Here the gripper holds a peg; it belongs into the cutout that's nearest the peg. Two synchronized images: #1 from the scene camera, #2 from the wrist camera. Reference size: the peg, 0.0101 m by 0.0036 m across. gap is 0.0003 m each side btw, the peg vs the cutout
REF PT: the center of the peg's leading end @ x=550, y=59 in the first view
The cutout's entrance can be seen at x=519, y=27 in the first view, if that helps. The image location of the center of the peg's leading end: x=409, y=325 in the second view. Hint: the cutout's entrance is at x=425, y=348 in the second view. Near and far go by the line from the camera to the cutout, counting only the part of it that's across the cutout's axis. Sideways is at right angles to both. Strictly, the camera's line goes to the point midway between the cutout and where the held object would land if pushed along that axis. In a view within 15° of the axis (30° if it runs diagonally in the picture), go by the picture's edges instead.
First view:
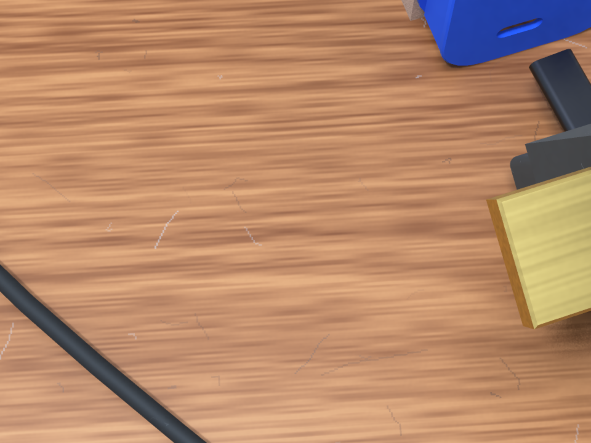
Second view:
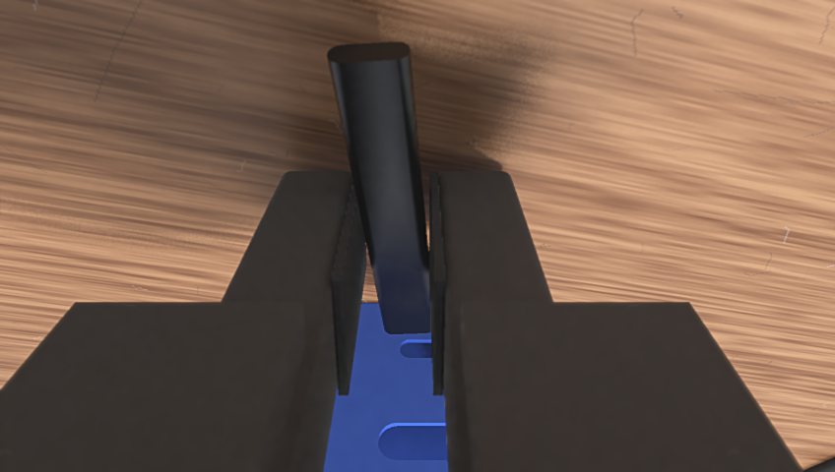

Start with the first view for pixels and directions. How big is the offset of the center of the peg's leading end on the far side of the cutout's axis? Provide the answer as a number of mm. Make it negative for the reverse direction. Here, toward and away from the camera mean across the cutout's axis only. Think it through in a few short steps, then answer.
The first view: tip at x=550, y=59, cutout at x=519, y=27
The second view: tip at x=409, y=325, cutout at x=425, y=348
Let g be the gap along the axis, d the offset away from the first view's camera, and s the offset to the right in the first view
s ≈ 3.0 mm
In the first view it looks 8.8 mm out along the axis: 0.9 g + 0.43 d = 8.8
In the second view it looks 4.3 mm out along the axis: 0.48 g + 0.81 d - 0.35 s = 4.3
Solving: g = 9.2 mm, d = 1.1 mm
Final answer: 1.1
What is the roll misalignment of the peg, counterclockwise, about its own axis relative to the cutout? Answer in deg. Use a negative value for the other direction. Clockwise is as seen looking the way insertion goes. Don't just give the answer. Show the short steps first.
Across its tip, its midline runs from x=529, y=66 to x=571, y=51
Matched to the cutout, that would run from x=529, y=66 to x=571, y=51
So it's rolled about 0°
Final answer: 0
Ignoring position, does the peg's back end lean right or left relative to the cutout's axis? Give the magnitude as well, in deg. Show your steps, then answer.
Tip at x=550, y=59
10 mm back along its center line: x=571, y=97
If it were straight, that would be at x=568, y=98
The difference has a component of 3.0 px right
At about 4.87 px/mm, that's 3.0 / 4.87 = 0.6 mm
Its back end leans asin(0.6 / 10) = 3° that way, so its tip points left
Final answer: 3 deg right
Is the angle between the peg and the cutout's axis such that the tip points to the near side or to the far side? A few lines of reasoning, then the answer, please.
Tip at x=550, y=59
10 mm back along its center line: x=571, y=97
If it were straight, that would be at x=568, y=98
The difference has a component of 0.5 px to the far side
At about 1.79 px/mm, that's 0.5 / 1.79 = 0.3 mm
Its back end leans asin(0.3 / 10) = 2° that way, so its tip points to the near side
Final answer: Near side
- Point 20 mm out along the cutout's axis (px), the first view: x=556, y=105
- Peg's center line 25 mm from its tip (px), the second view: x=398, y=249
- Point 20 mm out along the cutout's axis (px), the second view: x=426, y=296
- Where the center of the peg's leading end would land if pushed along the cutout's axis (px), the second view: x=409, y=348
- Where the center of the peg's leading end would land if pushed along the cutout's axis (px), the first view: x=533, y=24
